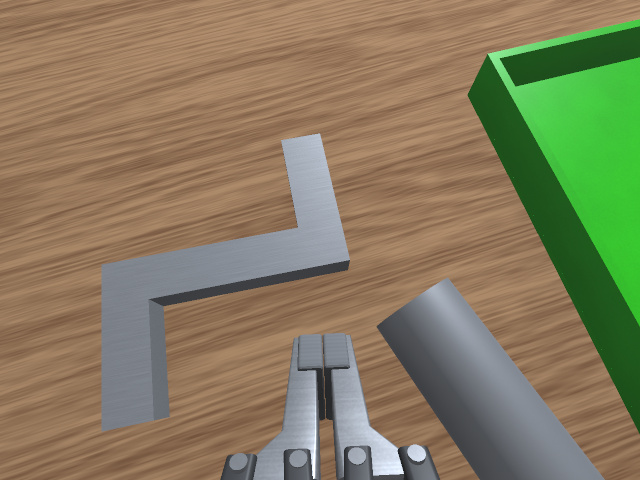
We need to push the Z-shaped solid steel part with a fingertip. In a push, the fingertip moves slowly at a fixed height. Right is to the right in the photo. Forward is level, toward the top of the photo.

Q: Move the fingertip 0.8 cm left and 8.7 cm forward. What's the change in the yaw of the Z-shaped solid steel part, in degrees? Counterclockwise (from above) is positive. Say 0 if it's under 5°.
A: 43

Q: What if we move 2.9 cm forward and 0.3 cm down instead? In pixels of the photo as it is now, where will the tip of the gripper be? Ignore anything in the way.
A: (323, 288)

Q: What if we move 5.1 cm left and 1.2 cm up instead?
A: (178, 357)

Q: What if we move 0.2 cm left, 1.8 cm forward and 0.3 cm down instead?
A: (317, 313)
